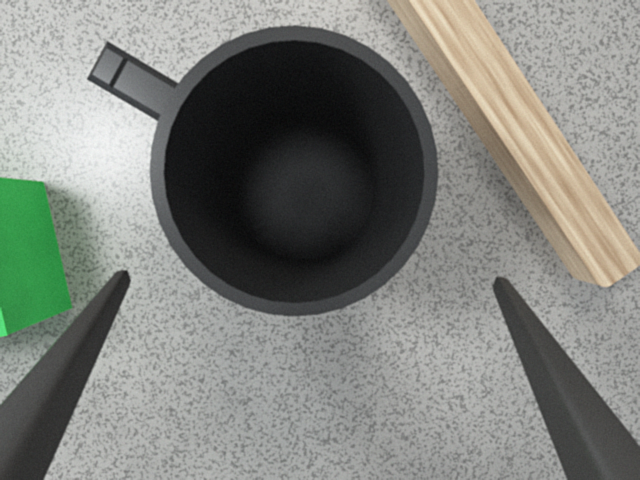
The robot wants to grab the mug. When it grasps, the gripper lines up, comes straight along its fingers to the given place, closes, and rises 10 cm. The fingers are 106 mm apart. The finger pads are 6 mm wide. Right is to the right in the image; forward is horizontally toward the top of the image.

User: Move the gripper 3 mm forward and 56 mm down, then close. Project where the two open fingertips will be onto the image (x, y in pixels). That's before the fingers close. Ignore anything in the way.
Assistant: (187, 248) and (439, 253)

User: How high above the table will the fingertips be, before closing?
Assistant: 26 mm

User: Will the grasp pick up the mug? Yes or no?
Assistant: No

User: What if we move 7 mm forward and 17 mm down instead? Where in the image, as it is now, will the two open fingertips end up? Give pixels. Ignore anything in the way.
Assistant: (149, 244) and (472, 251)

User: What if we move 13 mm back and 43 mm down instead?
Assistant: (178, 291) and (447, 295)

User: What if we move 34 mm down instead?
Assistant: (169, 261) and (455, 266)

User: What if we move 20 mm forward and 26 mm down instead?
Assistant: (160, 205) and (464, 211)

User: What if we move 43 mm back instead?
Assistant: (134, 418) and (489, 422)

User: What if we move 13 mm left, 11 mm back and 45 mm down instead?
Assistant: (146, 286) and (413, 290)

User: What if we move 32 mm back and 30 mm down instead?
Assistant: (167, 351) and (457, 355)

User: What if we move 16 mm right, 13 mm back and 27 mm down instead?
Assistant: (209, 300) and (506, 305)
